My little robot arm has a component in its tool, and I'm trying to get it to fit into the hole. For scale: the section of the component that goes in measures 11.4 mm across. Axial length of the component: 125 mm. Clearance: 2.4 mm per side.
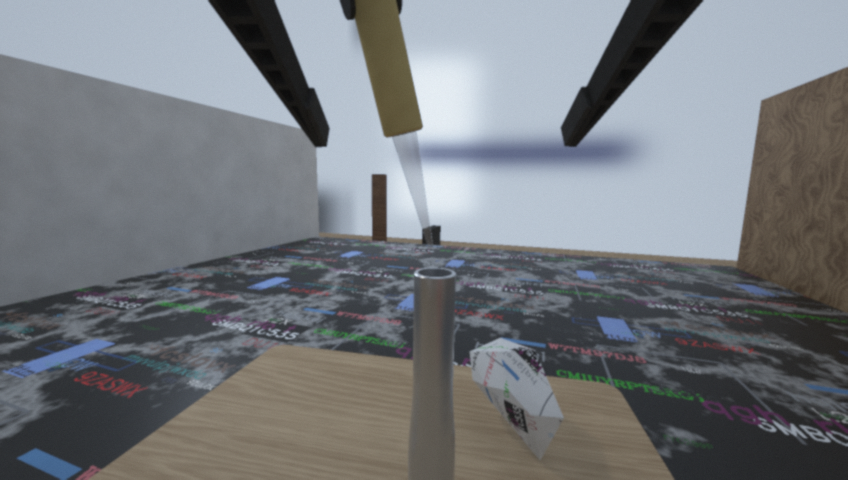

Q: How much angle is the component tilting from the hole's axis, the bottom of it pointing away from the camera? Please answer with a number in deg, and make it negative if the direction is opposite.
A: 7

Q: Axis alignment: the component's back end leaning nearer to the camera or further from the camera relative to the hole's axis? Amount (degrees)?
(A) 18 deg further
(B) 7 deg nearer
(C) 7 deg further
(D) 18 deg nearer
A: B

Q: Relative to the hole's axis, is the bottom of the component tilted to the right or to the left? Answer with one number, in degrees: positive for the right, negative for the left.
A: 13

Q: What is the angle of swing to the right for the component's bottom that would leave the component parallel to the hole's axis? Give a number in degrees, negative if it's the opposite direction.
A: -13

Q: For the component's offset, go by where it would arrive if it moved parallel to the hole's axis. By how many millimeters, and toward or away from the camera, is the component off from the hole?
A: 5.9 mm away from the camera.

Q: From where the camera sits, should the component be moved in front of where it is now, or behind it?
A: in front

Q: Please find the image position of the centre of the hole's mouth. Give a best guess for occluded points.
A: x=434, y=272

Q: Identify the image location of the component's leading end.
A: x=431, y=248

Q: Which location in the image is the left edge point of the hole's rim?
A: x=417, y=272

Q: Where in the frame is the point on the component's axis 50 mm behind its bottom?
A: x=406, y=144

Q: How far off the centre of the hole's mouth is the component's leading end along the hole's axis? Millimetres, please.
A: 10.4 mm

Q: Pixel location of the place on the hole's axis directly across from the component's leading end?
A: x=435, y=250

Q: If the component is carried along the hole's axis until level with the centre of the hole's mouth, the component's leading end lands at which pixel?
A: x=430, y=269

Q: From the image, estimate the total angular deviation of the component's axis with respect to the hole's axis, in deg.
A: 15 deg
